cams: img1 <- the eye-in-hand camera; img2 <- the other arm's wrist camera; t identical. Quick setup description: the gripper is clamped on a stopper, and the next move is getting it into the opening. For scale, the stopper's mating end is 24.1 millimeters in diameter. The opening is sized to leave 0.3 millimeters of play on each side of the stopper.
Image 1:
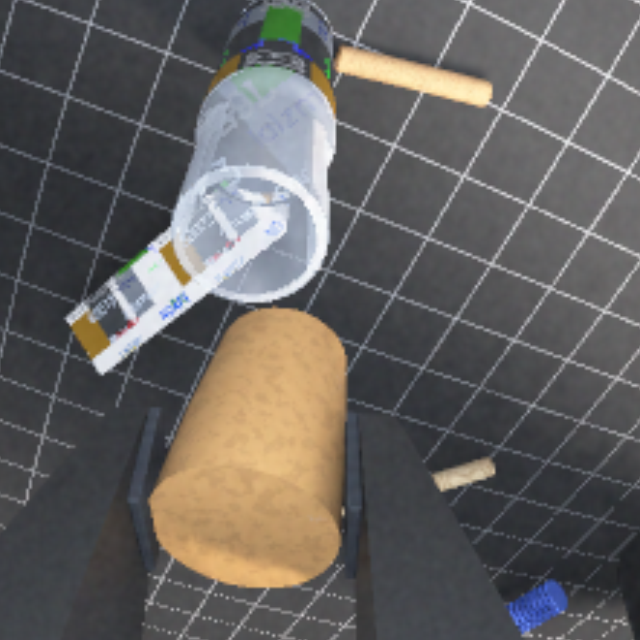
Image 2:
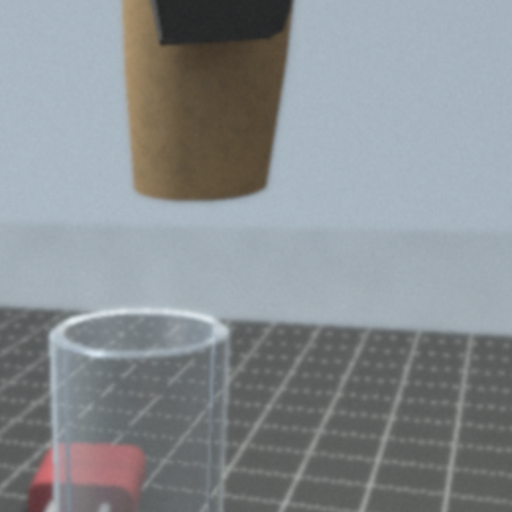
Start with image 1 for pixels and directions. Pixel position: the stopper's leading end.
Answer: (282, 359)
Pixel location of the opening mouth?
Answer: (248, 238)
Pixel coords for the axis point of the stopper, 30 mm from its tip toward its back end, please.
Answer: (250, 497)
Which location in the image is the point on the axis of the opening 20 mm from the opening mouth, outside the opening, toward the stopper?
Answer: (238, 302)
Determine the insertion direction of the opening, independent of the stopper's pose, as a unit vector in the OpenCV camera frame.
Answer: [0.00, -0.52, 0.85]
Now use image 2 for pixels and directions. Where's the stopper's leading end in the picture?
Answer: (199, 185)
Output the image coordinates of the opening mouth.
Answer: (138, 330)
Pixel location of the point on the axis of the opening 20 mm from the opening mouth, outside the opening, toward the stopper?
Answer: (139, 205)
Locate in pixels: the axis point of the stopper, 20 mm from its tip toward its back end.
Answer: (204, 51)
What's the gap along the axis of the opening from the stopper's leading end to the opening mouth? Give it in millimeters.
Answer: 21.6 mm
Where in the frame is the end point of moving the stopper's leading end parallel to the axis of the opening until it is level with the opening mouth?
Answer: (195, 317)
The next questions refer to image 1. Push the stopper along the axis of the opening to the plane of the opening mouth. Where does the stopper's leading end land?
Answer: (288, 286)
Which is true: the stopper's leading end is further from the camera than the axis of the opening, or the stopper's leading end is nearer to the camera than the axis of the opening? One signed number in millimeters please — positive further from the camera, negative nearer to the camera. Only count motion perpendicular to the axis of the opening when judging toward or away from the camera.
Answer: 9.4
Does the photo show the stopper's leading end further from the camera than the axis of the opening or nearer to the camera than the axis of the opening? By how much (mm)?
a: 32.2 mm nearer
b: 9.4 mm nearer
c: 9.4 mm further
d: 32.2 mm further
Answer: c
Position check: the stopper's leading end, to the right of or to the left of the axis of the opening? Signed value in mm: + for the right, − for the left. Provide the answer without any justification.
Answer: 8.2
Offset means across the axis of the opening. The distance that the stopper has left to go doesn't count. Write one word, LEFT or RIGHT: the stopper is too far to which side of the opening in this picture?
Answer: RIGHT
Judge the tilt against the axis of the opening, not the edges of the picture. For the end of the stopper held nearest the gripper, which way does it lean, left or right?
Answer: left
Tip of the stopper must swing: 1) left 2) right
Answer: 1
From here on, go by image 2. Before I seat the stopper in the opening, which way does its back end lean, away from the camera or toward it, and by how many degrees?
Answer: Toward the camera, by 6.1 degrees.
